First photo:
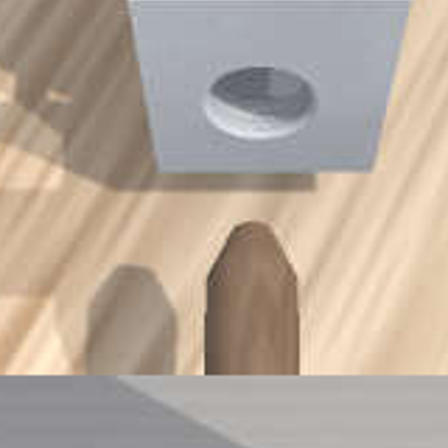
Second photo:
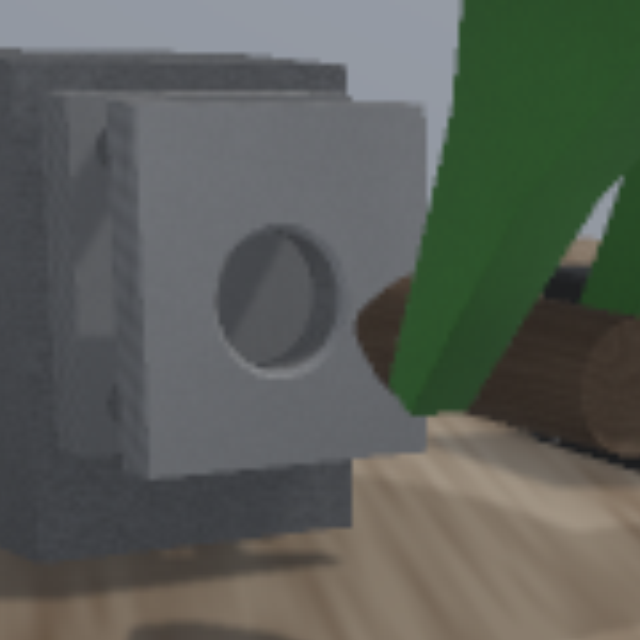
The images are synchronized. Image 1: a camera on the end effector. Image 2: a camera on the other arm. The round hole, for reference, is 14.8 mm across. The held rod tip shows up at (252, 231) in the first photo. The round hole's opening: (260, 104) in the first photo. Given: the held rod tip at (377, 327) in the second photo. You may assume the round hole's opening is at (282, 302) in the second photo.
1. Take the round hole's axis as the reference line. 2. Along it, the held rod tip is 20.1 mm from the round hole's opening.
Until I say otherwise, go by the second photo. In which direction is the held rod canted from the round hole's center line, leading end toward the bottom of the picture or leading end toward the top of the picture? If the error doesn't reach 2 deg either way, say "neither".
neither

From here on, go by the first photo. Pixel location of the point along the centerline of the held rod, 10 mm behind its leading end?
(252, 299)

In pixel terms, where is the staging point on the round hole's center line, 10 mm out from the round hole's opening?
(260, 166)

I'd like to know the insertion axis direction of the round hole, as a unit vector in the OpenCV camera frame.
[0.00, -0.96, 0.29]

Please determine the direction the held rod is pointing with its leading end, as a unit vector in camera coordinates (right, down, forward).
[0.00, -0.96, 0.29]

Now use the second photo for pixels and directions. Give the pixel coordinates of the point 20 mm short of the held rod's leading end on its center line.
(493, 354)

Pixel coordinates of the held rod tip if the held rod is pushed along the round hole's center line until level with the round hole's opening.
(272, 302)

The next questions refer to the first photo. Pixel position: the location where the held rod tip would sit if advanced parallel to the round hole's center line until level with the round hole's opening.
(252, 104)
